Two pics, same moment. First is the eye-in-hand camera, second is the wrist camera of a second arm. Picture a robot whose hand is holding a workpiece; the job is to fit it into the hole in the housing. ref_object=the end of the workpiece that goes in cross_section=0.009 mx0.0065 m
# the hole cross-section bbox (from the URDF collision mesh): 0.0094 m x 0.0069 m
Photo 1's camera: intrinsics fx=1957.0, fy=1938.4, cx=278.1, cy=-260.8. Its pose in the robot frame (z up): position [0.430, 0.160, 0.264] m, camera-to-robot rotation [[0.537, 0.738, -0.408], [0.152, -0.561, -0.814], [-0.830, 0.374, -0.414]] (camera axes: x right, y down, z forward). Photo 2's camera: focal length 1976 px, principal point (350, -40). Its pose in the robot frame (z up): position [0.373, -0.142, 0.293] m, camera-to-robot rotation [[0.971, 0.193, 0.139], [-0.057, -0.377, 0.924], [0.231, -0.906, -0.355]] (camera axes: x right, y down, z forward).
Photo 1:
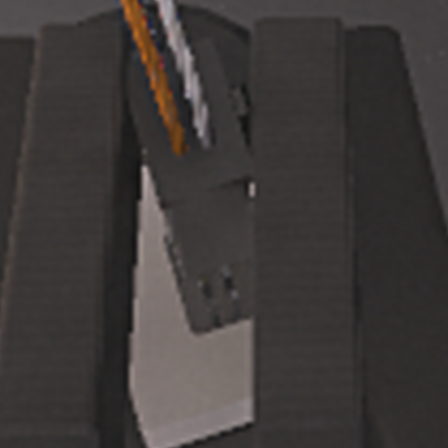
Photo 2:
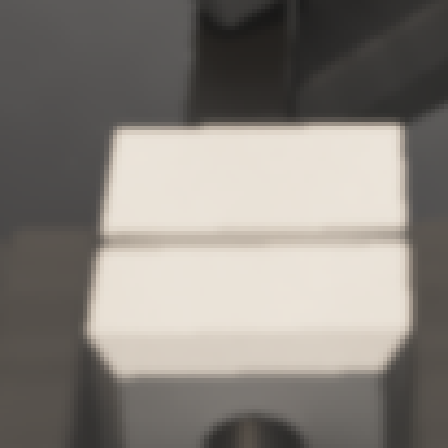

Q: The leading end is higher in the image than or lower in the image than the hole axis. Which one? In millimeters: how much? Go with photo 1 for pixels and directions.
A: higher, 2.3 mm
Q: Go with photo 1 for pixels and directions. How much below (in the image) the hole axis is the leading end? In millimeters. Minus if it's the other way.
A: -2.3
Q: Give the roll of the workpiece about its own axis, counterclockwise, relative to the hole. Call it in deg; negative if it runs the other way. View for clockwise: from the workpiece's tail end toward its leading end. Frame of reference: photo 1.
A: 0
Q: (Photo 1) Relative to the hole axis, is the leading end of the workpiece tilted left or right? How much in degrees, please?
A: 0°
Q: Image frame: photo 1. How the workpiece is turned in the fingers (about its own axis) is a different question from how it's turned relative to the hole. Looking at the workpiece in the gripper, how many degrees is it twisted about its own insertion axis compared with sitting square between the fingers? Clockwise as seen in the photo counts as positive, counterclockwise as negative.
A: -16°
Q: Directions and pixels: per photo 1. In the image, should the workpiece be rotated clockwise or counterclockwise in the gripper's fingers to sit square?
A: clockwise
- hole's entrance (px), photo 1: (215, 272)
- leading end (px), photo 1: (205, 215)
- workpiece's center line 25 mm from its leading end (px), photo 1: (187, 125)
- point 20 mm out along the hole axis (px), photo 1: (203, 212)
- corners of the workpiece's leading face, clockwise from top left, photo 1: (151, 176), (226, 153), (259, 255), (182, 280)
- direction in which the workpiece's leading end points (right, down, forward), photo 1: [0.02, 0.47, 0.88]
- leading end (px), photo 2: (239, 147)
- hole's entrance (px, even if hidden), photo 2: (263, 223)
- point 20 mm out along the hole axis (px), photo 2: (269, 73)
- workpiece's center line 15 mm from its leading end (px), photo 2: (245, 42)
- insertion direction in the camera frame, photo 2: [0.01, 0.55, -0.83]
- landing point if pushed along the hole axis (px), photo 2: (234, 226)
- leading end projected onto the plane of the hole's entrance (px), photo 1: (210, 245)
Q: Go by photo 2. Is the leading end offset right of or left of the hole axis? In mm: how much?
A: left, 2.3 mm
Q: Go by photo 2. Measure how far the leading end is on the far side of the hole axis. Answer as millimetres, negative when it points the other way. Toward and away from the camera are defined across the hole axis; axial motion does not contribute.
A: 0.5
